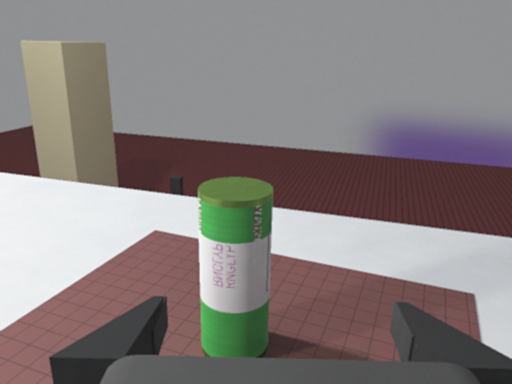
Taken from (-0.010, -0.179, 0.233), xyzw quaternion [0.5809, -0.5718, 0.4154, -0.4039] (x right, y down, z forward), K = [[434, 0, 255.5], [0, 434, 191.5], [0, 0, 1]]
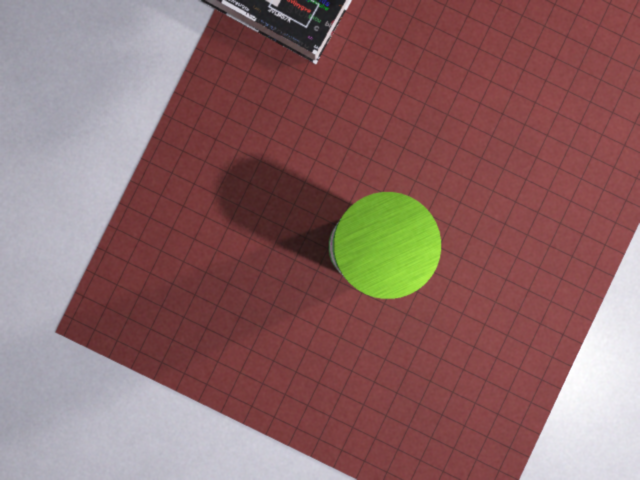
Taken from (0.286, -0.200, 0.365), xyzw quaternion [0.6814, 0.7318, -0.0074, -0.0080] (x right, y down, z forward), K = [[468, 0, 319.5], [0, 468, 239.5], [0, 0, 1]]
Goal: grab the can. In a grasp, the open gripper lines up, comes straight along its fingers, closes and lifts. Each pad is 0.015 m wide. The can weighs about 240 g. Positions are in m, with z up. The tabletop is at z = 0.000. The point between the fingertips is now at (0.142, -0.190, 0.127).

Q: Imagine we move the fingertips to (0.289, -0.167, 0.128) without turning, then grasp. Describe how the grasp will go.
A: It's held firmly, and lifts cleanly.

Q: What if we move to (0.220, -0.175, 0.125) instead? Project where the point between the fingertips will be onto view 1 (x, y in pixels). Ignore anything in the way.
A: (246, 236)

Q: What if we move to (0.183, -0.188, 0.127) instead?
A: (271, 264)

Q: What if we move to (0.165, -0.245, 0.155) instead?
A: (402, 231)
